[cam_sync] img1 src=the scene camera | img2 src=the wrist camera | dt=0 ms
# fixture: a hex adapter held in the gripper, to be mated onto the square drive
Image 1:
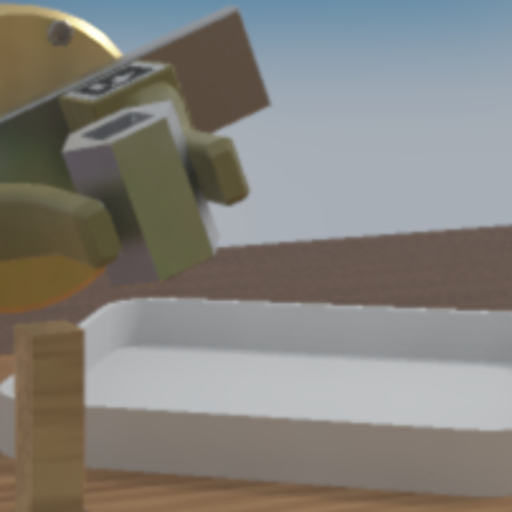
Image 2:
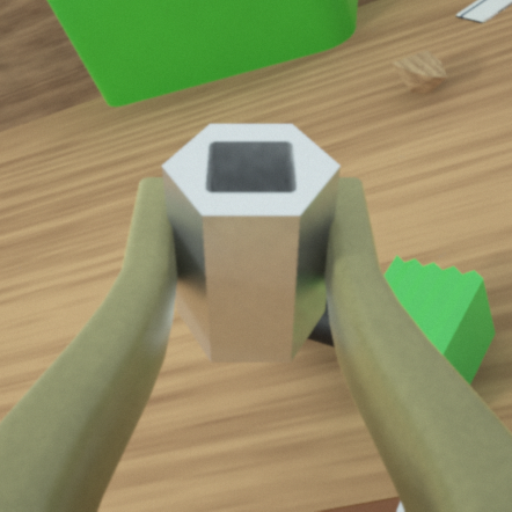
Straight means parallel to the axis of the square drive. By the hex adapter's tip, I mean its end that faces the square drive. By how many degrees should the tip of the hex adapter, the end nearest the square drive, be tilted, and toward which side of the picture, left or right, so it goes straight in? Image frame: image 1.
20° to the left

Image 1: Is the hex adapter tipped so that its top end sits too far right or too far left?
left

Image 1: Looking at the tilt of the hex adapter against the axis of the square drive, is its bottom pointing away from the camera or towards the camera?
Away

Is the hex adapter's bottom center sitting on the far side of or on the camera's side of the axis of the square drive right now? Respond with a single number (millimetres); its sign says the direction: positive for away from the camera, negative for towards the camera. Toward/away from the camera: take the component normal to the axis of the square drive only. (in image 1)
-2.1

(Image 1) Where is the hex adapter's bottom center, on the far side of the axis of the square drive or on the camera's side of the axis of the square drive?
Camera's side
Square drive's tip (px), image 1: (49,327)
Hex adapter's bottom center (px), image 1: (166,262)
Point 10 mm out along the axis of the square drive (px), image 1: (49,268)
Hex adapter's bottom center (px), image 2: (251,312)
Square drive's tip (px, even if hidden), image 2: (402,388)
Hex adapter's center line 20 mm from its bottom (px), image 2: (251,197)
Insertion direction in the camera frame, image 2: [0.35, 0.72, 0.60]
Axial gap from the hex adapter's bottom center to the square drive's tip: 11.2 mm
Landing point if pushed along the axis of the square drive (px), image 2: (278,362)
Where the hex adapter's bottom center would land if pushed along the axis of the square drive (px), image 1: (165,329)
